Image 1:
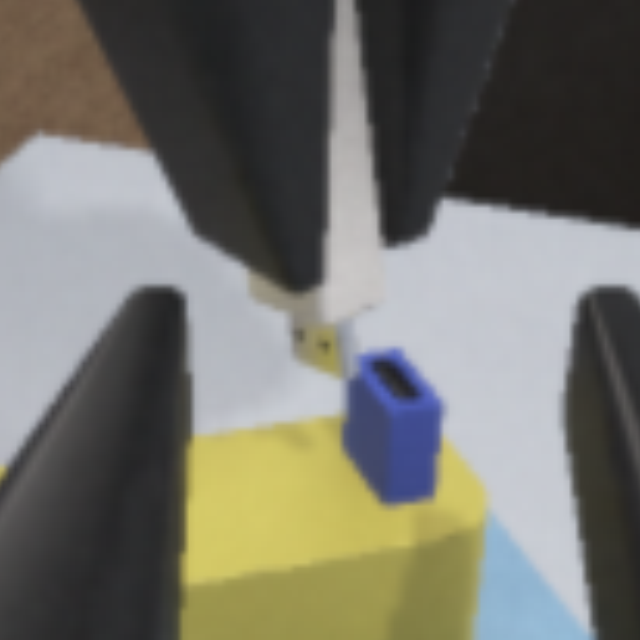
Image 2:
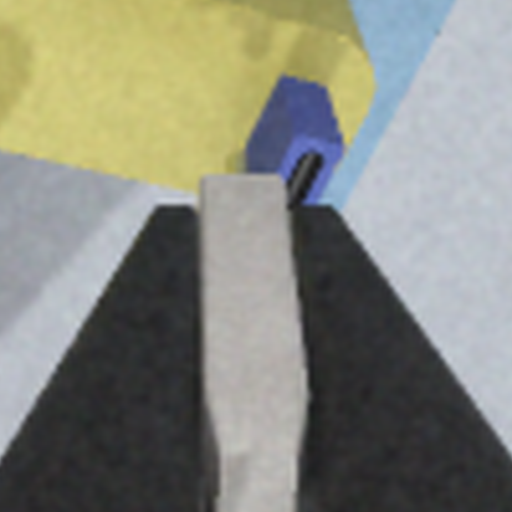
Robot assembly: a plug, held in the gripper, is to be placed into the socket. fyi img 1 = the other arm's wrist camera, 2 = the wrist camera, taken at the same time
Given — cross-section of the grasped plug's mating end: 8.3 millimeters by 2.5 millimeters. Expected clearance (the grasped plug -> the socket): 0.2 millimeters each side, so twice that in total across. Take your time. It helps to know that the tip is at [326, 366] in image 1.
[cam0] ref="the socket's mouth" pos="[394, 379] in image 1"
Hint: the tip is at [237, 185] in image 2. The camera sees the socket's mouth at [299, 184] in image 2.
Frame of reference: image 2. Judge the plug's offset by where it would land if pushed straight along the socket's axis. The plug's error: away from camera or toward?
Toward the camera.
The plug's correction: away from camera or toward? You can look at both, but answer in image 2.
Away from the camera.
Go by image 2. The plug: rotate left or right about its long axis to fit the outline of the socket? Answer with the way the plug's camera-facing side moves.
Right
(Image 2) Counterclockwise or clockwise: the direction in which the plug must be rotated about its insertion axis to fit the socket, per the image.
clockwise
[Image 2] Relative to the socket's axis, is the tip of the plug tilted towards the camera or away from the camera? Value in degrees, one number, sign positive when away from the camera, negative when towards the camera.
9
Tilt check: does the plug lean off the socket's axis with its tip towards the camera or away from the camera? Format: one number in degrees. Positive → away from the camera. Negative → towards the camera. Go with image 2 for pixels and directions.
9
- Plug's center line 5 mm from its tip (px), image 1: [320, 319]
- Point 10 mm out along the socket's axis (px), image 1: [401, 286]
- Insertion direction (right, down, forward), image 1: [-0.04, 0.88, 0.48]
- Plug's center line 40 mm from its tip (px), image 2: [254, 453]
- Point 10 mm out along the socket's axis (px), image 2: [316, 248]
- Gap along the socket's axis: 2.6 mm
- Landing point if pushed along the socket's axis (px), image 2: [234, 169]
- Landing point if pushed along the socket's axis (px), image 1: [325, 390]
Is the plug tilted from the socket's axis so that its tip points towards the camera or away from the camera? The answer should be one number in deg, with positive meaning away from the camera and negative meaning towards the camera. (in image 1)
-2
